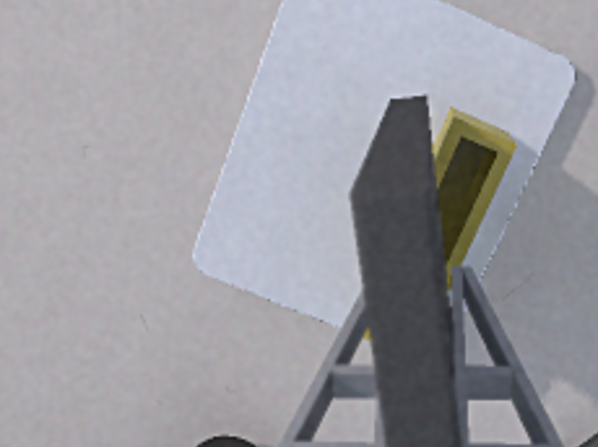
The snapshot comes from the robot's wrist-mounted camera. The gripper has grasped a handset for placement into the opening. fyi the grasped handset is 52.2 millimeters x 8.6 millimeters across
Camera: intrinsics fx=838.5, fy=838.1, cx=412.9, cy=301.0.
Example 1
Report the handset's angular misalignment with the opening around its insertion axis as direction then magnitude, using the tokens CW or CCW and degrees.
CCW 30.0
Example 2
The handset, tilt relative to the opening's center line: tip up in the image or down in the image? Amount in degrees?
down, 0.1 degrees
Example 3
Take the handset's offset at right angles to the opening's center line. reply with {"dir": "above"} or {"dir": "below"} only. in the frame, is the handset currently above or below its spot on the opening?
{"dir": "above"}
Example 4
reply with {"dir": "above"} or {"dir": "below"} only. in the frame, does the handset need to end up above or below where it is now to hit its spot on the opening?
{"dir": "below"}
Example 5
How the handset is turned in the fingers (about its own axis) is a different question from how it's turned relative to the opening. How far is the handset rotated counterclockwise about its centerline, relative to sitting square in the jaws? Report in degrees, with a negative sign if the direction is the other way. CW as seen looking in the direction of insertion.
7.0
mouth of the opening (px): x=434, y=244
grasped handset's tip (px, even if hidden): x=421, y=206
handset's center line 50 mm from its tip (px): x=420, y=263
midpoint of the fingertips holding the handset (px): x=422, y=278
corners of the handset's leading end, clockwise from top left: x=393, y=101, x=424, y=98, x=447, y=303, x=418, y=306
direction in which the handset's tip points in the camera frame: [0.01, -0.32, 0.95]
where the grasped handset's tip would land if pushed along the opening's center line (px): x=421, y=206
